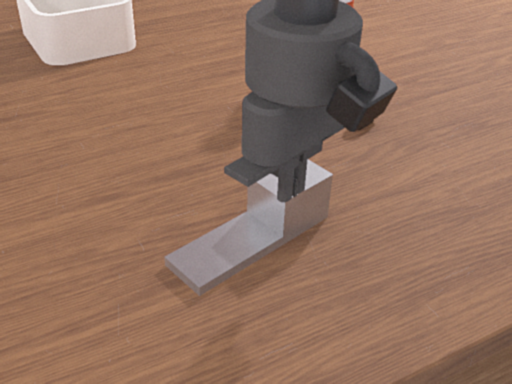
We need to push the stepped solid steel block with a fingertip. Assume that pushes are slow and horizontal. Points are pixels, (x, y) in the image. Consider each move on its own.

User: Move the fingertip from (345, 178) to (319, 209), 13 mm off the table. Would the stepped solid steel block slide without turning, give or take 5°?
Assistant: No

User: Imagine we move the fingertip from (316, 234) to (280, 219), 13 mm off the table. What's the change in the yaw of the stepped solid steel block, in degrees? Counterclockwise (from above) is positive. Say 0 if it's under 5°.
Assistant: 0

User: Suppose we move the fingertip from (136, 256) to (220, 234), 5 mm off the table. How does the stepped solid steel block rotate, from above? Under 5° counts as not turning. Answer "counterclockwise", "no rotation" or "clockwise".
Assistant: counterclockwise

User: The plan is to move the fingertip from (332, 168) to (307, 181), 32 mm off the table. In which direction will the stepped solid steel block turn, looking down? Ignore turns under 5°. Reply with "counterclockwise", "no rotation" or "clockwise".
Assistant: no rotation

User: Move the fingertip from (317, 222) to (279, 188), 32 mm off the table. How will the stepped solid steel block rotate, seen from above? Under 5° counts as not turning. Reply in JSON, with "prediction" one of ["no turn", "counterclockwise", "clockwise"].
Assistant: {"prediction": "counterclockwise"}

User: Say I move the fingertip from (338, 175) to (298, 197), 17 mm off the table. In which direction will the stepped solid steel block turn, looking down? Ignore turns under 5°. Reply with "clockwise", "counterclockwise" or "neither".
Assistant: neither

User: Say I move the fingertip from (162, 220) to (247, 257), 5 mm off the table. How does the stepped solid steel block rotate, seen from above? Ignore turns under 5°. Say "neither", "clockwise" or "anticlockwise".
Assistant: anticlockwise

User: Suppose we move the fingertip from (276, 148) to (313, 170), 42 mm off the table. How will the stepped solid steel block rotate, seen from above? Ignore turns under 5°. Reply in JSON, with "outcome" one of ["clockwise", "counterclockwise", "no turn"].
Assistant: {"outcome": "clockwise"}

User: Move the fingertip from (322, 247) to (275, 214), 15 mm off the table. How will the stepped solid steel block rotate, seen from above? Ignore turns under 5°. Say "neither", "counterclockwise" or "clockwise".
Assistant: neither

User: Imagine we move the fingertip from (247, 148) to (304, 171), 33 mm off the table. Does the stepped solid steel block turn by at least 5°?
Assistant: Yes

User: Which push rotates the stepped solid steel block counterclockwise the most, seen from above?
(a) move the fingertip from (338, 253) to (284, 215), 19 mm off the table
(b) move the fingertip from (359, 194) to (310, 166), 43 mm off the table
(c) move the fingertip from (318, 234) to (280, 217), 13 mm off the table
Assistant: (b)
